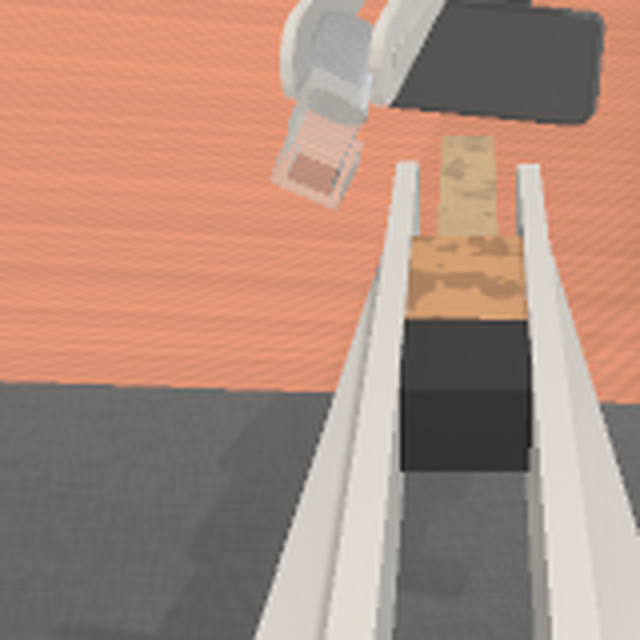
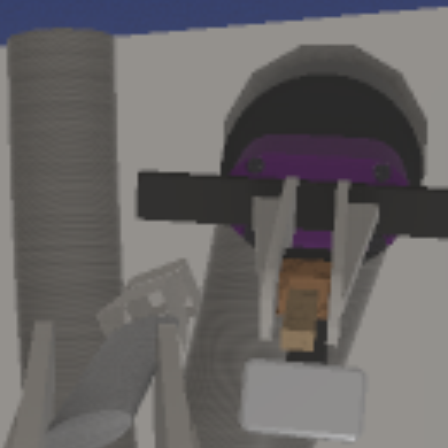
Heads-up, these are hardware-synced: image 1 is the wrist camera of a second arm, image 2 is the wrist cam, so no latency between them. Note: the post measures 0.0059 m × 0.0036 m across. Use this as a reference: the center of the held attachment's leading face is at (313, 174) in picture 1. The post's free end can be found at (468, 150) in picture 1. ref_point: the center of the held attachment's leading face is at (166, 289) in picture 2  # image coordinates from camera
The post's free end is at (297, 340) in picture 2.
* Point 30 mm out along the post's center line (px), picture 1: (469, 66)
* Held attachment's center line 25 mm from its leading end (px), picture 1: (330, 110)
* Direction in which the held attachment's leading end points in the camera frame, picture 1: [0.00, 0.38, -0.93]
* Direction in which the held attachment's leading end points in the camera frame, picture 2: [0.18, -0.25, 0.95]
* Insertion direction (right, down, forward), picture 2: [0.18, -0.25, 0.95]
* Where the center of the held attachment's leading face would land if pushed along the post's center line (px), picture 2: (185, 254)
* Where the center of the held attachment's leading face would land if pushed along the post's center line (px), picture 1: (292, 260)

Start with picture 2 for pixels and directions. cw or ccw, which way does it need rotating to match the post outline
cw

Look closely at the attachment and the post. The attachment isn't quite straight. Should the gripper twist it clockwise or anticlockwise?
clockwise

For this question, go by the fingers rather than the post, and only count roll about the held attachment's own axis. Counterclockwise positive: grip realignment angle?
-24°

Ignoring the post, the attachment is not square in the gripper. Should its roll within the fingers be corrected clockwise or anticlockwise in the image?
Clockwise

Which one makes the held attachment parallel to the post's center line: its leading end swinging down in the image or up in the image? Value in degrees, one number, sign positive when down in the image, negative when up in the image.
0

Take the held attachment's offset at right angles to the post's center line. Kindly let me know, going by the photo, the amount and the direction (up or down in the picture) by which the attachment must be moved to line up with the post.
Down, 15.0 mm

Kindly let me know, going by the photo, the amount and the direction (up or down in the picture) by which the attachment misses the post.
Up, 15.0 mm
